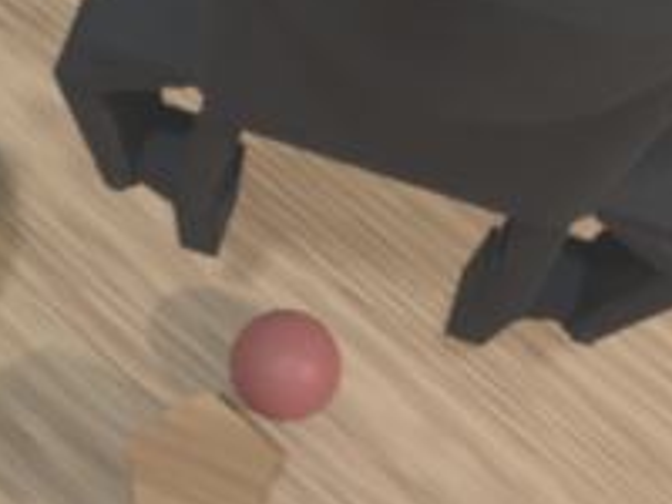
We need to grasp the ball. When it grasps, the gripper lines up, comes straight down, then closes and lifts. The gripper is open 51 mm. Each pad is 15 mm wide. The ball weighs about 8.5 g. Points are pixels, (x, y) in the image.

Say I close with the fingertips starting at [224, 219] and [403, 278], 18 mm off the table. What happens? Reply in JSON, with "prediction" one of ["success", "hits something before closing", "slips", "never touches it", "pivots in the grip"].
{"prediction": "never touches it"}
